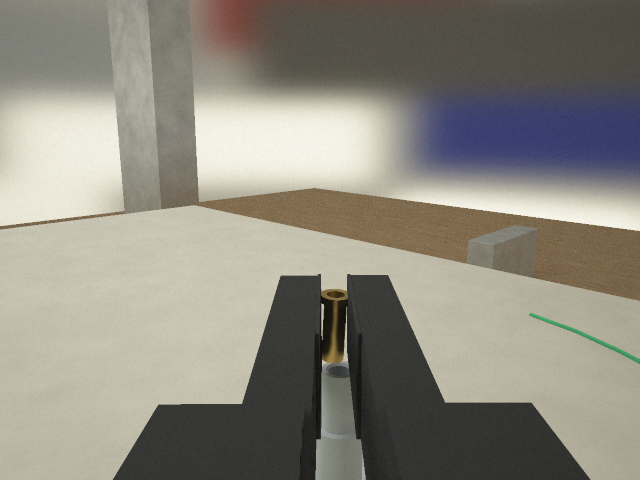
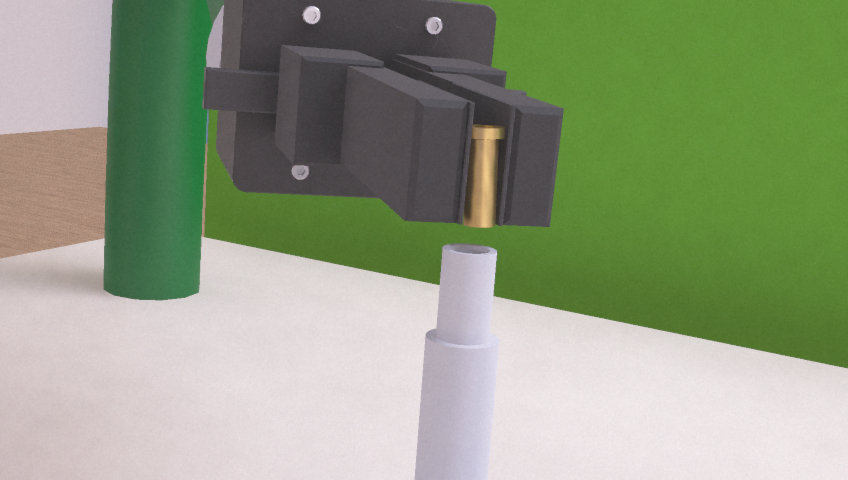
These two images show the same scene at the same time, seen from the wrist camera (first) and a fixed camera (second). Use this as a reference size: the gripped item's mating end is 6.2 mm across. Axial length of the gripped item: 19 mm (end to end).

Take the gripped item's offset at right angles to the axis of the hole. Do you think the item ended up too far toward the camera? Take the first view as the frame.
Yes
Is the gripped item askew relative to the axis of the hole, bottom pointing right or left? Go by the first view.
left
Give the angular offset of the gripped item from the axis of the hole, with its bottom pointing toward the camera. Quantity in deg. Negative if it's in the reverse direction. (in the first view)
-1.8
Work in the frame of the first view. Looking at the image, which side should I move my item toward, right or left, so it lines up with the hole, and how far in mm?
Right, 2.0 mm
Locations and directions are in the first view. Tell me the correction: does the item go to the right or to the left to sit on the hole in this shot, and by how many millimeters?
To the right, 2.0 millimeters
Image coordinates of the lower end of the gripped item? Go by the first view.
(332, 357)
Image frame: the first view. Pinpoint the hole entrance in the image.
(339, 369)
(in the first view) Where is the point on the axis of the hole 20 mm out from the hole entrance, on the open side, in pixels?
(340, 302)
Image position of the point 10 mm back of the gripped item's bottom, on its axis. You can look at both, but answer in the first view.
(334, 324)
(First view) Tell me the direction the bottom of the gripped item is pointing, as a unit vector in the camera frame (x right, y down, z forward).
[-0.04, 0.96, 0.26]
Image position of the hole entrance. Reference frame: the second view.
(469, 249)
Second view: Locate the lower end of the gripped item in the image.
(479, 224)
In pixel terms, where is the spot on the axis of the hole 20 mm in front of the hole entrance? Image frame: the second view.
(478, 144)
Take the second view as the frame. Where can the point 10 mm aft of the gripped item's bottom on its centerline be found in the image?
(481, 172)
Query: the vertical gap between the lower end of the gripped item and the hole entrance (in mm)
4.4
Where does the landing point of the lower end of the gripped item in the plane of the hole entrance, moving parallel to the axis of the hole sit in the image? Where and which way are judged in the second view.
(477, 247)
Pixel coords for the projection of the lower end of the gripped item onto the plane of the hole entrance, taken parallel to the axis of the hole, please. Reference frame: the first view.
(332, 372)
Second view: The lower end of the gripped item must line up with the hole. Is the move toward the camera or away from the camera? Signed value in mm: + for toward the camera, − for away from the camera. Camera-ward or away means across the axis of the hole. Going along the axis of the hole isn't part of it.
+2.5
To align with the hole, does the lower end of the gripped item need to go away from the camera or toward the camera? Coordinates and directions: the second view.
toward
